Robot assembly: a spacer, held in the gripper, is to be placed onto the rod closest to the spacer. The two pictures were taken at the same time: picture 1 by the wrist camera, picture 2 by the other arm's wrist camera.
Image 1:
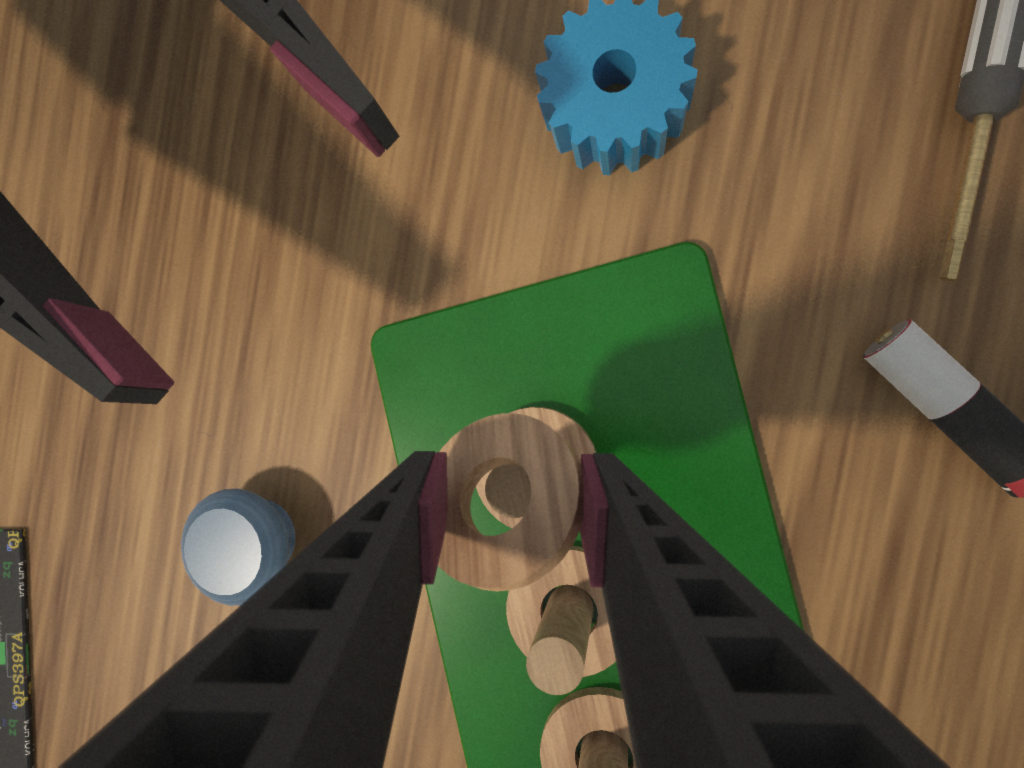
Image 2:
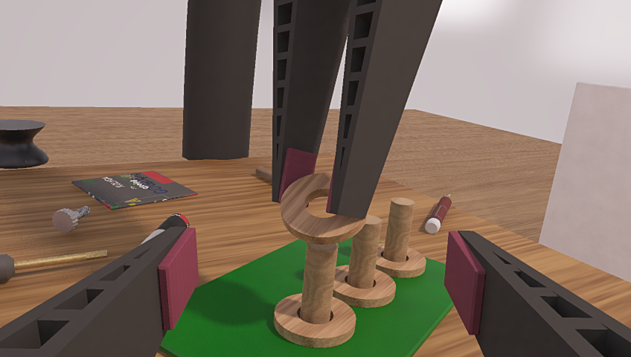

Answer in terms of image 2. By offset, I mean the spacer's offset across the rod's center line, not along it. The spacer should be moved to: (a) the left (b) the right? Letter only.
b

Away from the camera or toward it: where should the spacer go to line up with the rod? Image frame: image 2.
Toward it

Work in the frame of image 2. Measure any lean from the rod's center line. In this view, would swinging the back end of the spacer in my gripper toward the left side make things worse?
Yes

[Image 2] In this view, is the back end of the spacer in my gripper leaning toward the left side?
Yes

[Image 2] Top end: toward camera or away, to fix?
away

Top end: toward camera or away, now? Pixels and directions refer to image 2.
toward

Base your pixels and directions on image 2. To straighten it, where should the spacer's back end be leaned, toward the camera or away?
It should be leaned away from the camera.
